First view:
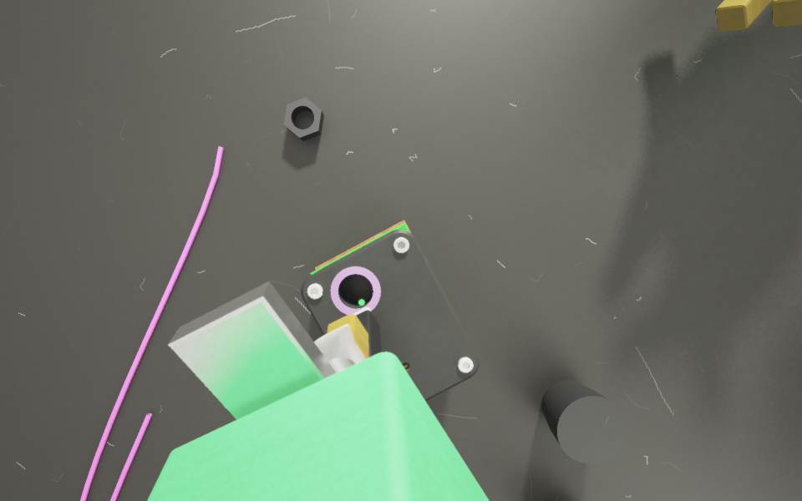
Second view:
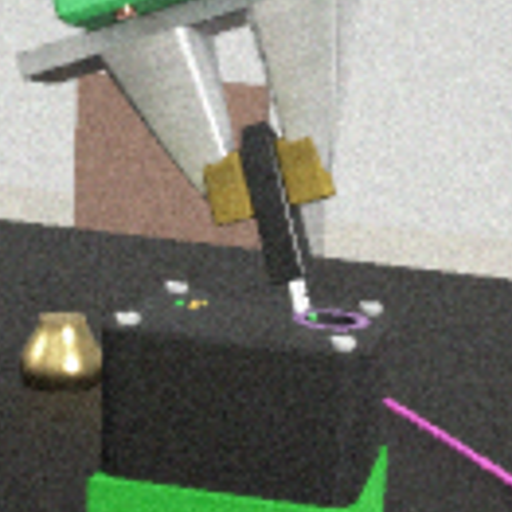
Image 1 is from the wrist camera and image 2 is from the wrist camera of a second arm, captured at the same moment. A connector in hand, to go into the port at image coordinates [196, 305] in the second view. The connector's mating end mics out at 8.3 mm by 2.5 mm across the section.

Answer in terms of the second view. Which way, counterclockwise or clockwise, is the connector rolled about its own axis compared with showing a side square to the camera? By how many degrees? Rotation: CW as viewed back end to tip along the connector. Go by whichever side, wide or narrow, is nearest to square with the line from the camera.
Unclear from this view: probably between 41 deg clockwise and 9 deg counterclockwise. A closer look or another angle would help.
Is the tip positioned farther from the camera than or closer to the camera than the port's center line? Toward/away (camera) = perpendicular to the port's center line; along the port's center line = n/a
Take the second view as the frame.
Closer
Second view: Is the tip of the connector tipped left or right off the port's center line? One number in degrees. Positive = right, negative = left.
17
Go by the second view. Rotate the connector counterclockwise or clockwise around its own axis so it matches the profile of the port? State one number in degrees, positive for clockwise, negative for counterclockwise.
0
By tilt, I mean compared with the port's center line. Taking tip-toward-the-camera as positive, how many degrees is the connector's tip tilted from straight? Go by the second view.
12 degrees
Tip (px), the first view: [359, 313]
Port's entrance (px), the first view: [398, 370]
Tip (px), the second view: [302, 310]
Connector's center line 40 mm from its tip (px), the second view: [258, 136]
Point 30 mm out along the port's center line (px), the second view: [201, 173]
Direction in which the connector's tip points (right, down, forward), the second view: [0.25, 0.96, 0.09]
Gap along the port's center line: 0.8 mm
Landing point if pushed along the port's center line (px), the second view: [302, 313]
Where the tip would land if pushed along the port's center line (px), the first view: [359, 313]
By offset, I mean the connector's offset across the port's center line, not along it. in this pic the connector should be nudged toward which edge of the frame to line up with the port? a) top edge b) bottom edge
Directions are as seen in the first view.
b
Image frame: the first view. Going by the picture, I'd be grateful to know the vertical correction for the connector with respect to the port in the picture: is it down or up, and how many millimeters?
Down, 20.1 mm
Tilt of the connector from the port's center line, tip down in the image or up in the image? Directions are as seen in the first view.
Up
